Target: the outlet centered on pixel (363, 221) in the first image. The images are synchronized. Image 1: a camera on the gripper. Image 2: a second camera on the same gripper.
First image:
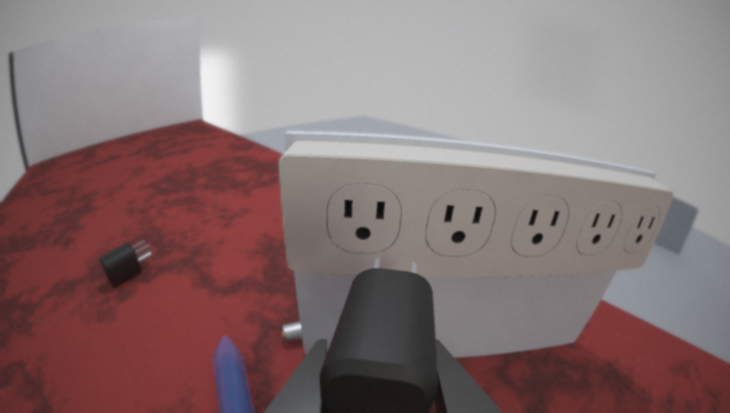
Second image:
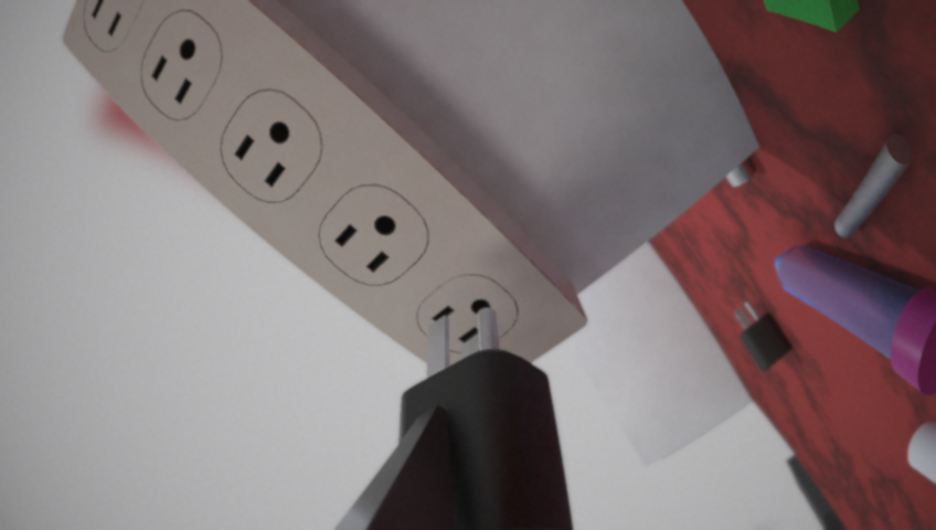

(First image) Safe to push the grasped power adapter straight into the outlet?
No. Swing the grasped power adapter's back end 8 degrees right and 8 degrees away from the camera, pivoting on its tip. Shift the grasped power adapter 10.3 mm left and 12.3 mm toward the camera. Then guide it straight in.
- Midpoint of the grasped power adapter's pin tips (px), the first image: (393, 279)
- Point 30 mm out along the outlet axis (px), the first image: (362, 266)
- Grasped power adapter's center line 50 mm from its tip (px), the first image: (377, 392)
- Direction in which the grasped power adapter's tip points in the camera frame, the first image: [0.15, -0.32, 0.94]
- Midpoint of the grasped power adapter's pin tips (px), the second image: (469, 323)
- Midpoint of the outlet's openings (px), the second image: (467, 316)
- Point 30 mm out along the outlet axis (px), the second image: (470, 384)
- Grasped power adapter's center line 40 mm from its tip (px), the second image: (477, 472)
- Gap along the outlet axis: 22.8 mm
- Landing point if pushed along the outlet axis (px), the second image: (467, 276)
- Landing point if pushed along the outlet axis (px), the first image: (389, 245)

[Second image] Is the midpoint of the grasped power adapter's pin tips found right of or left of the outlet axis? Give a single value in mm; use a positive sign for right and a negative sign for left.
+0.6
